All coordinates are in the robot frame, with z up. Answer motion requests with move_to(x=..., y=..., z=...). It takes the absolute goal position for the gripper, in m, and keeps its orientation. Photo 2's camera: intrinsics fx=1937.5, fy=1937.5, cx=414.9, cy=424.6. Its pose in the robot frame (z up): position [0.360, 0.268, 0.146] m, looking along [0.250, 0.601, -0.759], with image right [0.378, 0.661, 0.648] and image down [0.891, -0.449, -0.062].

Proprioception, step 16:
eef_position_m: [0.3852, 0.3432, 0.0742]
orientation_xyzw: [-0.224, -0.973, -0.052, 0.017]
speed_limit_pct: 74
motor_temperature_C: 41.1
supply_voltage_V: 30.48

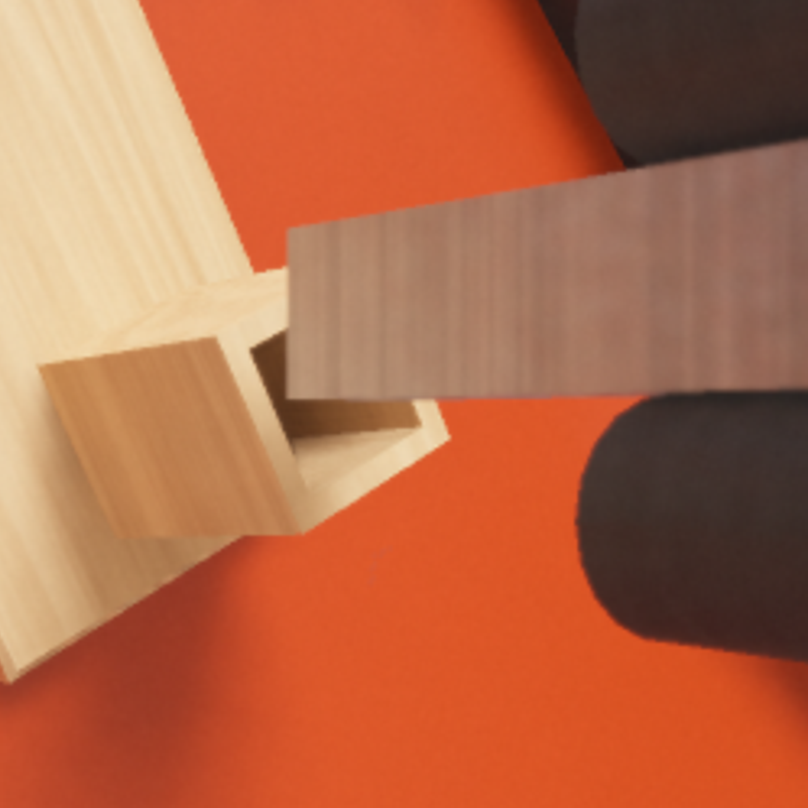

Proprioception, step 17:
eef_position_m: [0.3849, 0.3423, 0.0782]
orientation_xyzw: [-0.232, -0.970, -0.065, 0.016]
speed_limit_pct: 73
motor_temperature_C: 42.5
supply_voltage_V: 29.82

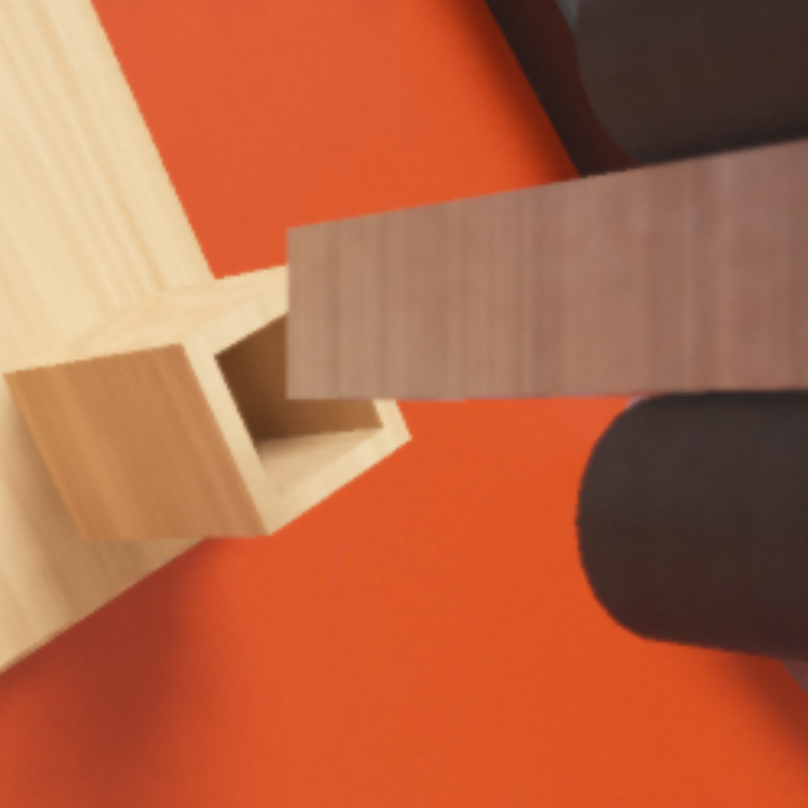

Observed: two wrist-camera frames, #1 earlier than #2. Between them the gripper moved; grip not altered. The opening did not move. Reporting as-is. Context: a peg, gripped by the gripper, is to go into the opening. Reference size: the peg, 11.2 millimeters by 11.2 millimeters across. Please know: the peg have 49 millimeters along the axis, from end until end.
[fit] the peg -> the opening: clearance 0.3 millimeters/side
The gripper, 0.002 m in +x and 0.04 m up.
move_to(x=0.3869, y=0.3423, z=0.1182)

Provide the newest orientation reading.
[-0.232, -0.970, -0.065, 0.016]

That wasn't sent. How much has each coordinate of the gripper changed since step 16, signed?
[-0.0003, -0.0009, 0.0040]
